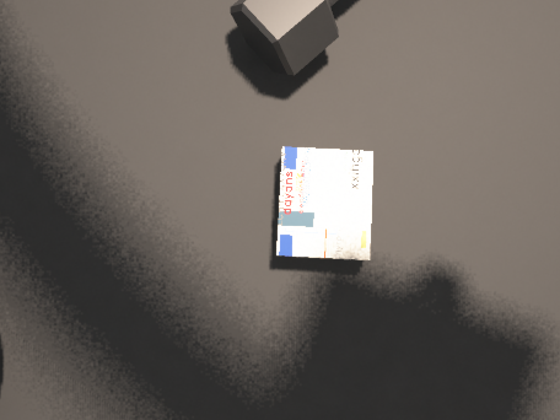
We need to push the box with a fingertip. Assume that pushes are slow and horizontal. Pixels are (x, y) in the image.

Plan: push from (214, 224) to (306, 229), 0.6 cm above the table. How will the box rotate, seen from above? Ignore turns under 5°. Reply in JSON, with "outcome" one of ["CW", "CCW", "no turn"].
{"outcome": "CCW"}
